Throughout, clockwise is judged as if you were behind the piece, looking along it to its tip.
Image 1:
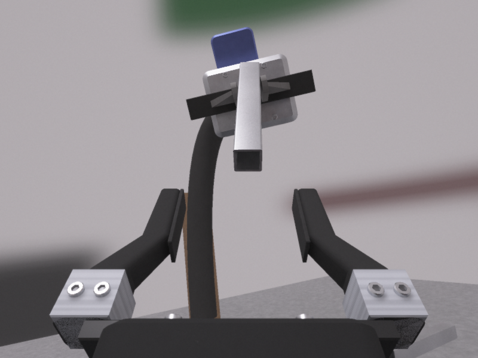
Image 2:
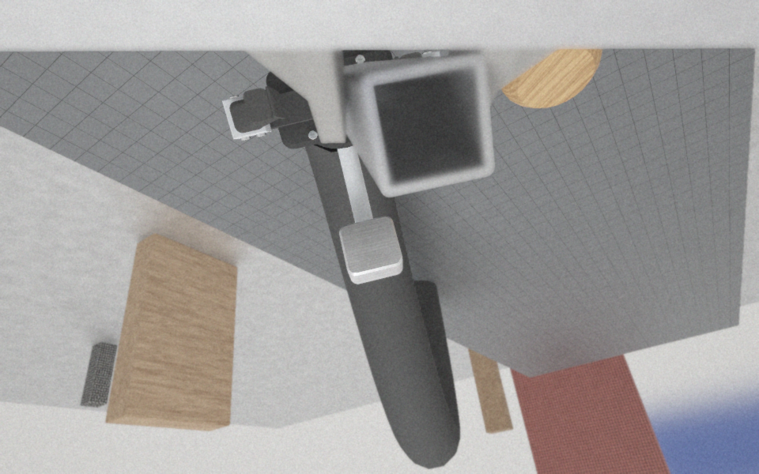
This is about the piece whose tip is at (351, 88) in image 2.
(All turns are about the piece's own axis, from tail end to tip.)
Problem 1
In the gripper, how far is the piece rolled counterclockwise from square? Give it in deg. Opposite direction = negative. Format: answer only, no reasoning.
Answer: 10

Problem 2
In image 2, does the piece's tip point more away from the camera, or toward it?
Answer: away

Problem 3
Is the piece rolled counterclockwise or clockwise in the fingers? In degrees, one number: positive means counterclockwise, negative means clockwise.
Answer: 10
